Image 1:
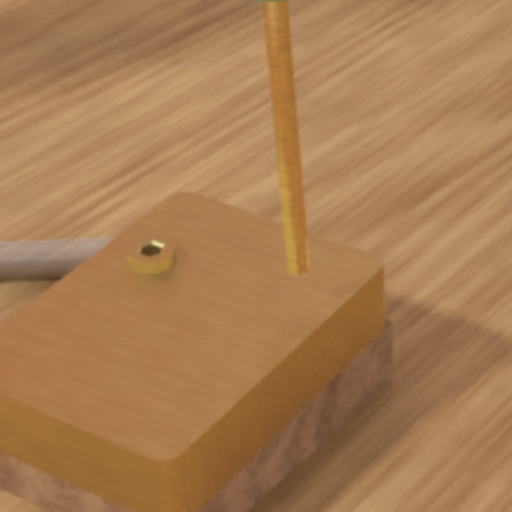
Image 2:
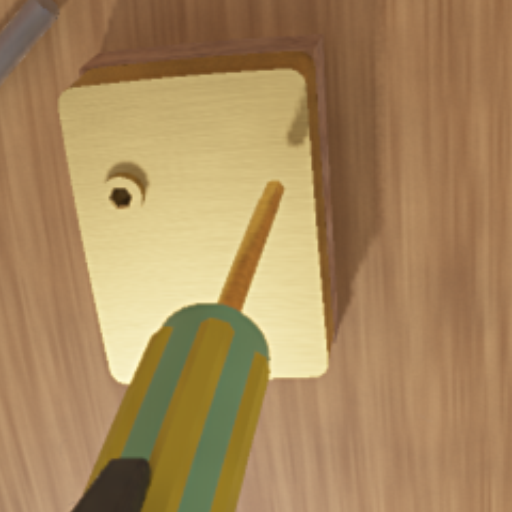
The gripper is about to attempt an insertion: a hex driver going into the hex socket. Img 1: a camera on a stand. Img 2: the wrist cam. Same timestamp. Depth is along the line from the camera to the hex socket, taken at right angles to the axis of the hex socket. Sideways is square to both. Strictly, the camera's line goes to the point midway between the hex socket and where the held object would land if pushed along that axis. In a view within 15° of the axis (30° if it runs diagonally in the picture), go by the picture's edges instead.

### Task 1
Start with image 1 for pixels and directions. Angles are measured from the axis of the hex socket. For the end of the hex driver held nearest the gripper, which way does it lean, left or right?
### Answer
left
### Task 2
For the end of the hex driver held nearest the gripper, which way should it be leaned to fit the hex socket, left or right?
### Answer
right
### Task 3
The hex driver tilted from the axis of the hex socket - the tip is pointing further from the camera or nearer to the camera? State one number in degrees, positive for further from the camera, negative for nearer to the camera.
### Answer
1
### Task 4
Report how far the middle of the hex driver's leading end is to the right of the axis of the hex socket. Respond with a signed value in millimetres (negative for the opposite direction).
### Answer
35.6
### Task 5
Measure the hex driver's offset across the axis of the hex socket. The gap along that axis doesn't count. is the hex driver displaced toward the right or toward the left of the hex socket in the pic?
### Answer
toward the right
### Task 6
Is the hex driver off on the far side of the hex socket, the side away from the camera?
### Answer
No
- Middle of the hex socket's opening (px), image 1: x=150, y=248
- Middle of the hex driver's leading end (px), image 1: x=298, y=270
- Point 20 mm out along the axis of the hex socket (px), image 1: x=142, y=180
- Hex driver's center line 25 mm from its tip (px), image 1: x=290, y=181
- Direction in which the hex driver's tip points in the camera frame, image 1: [0.05, 0.76, 0.65]
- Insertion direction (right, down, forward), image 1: [0.03, 0.77, 0.64]
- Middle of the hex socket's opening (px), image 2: x=120, y=198
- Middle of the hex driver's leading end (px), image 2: x=274, y=188
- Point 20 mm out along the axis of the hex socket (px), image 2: x=98, y=229
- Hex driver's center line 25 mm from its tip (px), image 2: x=257, y=231
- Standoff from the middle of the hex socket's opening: 7.2 mm
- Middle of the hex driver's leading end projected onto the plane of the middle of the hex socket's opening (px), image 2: x=278, y=178
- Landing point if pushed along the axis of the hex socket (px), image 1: x=300, y=294
